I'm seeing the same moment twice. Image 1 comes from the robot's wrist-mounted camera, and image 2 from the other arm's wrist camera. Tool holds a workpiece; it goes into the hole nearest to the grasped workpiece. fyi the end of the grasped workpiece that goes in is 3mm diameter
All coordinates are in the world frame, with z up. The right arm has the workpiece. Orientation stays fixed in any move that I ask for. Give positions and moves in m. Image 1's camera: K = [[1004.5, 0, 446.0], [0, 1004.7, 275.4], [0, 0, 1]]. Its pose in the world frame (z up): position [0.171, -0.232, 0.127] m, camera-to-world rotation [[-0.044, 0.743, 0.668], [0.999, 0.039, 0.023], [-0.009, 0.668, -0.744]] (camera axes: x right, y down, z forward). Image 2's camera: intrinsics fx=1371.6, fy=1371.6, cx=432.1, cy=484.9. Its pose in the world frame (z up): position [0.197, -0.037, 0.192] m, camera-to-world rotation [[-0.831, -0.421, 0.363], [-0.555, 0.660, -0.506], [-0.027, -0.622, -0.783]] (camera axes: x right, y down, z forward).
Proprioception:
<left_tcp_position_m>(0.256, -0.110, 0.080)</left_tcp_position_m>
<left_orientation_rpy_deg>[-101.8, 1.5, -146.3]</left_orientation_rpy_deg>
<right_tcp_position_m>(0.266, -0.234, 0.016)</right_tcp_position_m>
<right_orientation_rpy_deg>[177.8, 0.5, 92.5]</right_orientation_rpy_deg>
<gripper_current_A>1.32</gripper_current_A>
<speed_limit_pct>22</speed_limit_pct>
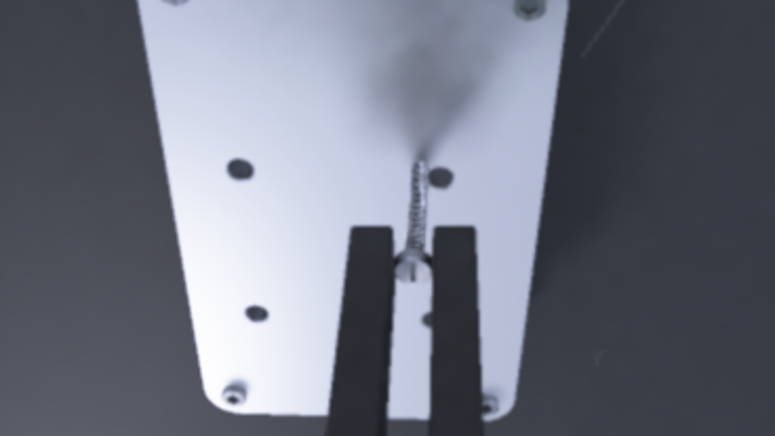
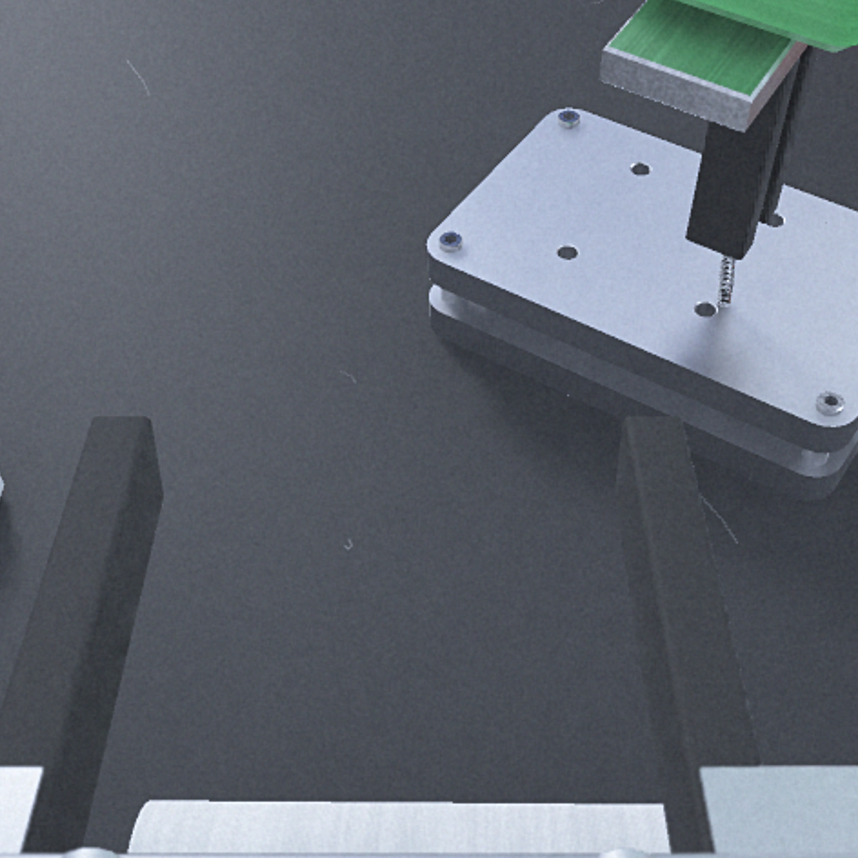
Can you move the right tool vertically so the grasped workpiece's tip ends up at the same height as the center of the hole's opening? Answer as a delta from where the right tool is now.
(0.000, 0.000, 0.000)
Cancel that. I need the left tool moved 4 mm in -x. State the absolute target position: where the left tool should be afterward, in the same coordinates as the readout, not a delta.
(0.252, -0.110, 0.080)
